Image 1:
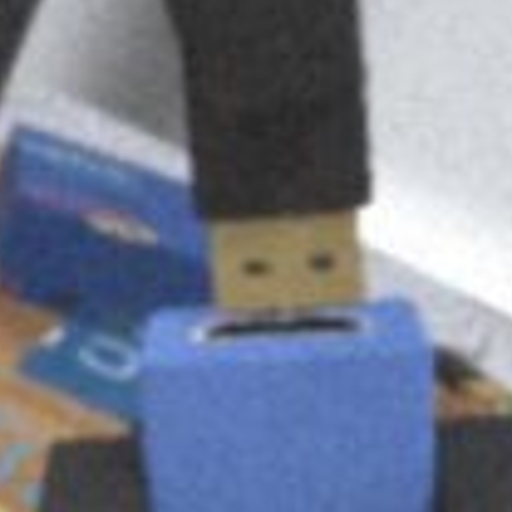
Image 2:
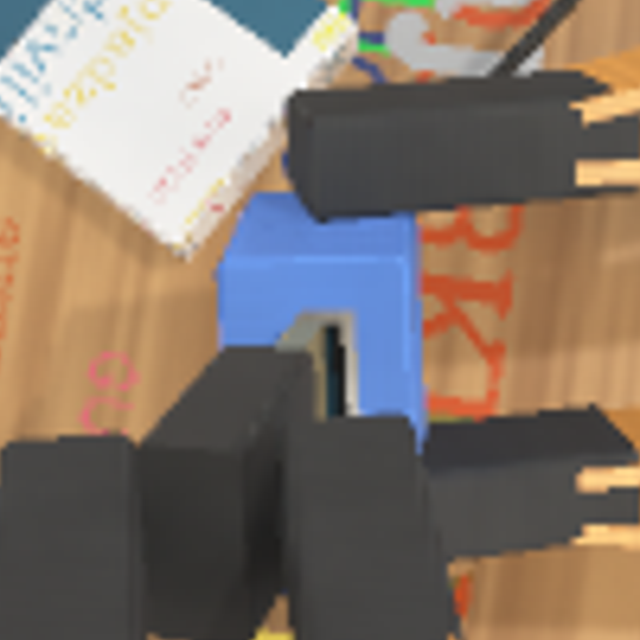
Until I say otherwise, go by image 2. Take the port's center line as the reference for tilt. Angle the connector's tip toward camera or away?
away

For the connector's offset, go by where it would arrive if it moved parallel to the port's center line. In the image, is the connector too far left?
Yes

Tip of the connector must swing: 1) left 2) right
1

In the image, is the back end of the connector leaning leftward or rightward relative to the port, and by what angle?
Leftward, 10°
